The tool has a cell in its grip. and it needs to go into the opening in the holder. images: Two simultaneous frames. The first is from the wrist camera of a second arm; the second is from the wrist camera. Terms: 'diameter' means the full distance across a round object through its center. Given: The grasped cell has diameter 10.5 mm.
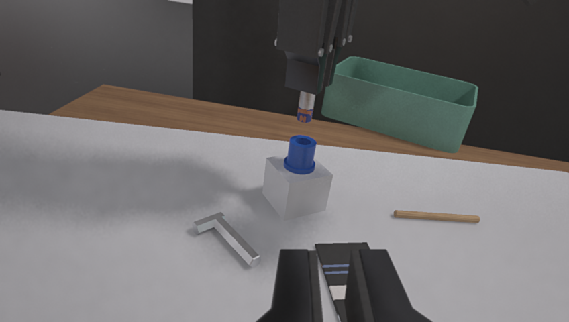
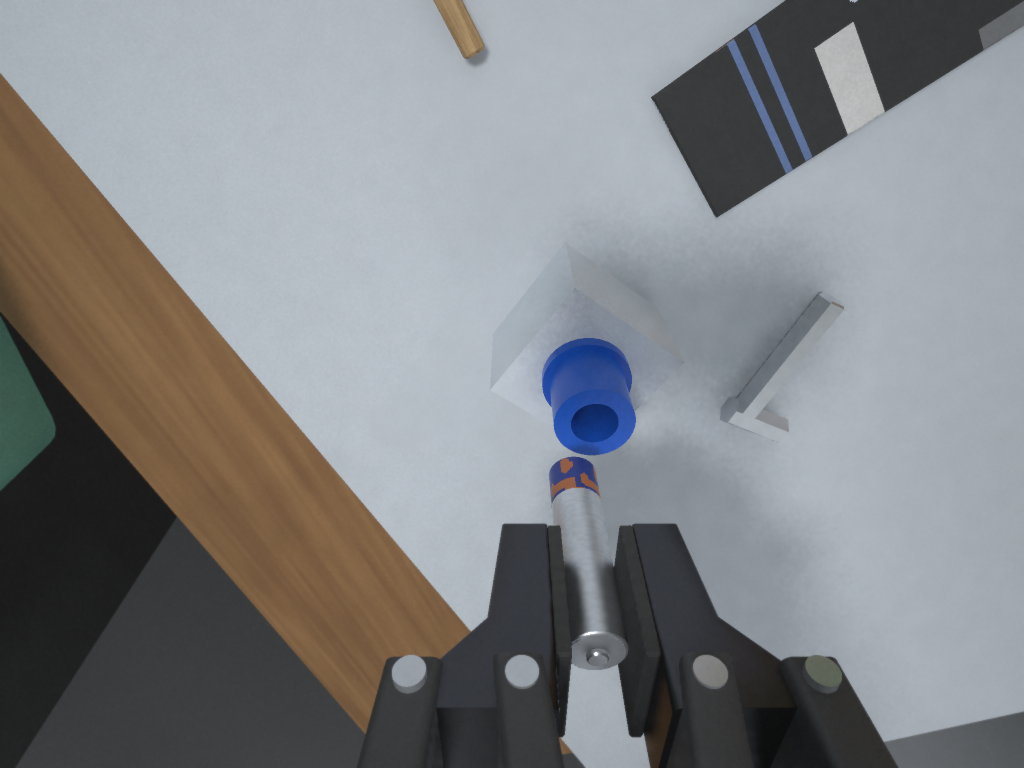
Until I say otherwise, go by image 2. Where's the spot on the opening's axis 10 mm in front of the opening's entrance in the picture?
x=599, y=449

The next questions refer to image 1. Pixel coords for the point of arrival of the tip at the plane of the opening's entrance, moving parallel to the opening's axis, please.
x=301, y=136

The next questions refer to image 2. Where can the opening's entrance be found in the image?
x=594, y=423

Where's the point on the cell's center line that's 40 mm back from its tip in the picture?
x=594, y=631

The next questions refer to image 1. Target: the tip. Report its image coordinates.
x=303, y=120

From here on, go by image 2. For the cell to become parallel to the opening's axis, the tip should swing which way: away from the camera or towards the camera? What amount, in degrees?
0 degrees

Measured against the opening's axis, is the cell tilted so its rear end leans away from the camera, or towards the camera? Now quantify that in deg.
0 degrees

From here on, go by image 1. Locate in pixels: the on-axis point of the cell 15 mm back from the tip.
x=306, y=100

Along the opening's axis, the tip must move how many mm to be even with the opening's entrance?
13.1 mm

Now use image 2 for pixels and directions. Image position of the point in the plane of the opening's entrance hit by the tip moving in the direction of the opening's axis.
x=567, y=437

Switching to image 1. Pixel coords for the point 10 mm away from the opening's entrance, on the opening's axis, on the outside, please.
x=305, y=128

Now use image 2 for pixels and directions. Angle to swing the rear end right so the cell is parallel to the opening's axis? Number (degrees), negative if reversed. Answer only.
0

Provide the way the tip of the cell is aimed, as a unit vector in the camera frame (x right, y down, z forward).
[-0.01, -0.54, 0.84]

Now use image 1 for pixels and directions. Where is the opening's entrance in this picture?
x=303, y=141

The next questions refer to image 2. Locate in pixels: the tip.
x=572, y=473

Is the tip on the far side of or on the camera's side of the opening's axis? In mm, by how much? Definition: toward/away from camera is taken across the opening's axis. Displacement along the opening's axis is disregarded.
Far side, 3.0 mm

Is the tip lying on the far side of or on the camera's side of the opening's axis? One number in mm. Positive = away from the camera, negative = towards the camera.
+3.0

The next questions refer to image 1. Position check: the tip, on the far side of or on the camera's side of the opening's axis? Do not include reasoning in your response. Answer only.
Far side

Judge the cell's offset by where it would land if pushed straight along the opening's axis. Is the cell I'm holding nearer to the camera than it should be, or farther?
It's farther than it should be.
